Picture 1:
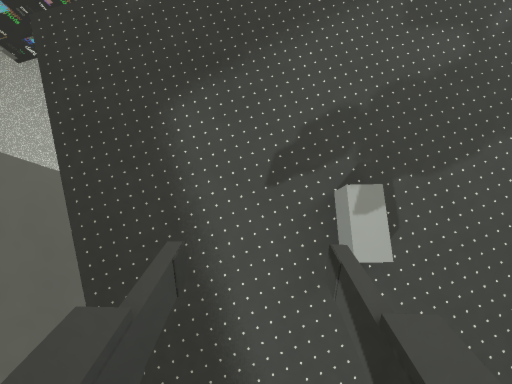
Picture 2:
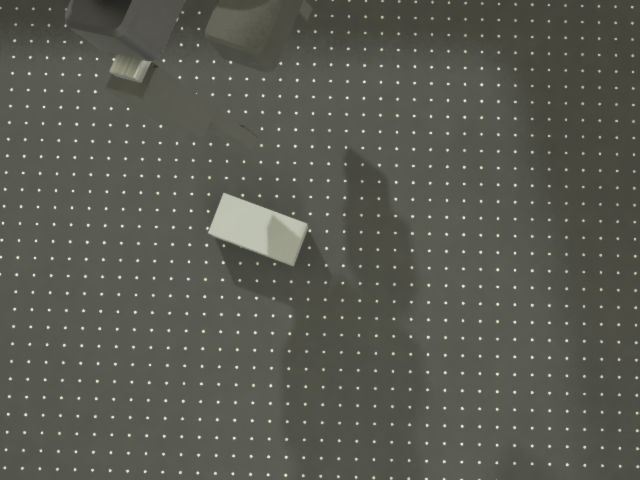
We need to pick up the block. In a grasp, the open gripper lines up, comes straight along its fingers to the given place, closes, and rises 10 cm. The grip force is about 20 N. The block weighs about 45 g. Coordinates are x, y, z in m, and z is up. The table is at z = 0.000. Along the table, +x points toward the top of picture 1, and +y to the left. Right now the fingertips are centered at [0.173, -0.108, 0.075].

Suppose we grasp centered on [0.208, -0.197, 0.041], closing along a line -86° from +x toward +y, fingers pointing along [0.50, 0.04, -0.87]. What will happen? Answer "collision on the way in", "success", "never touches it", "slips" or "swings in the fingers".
never touches it
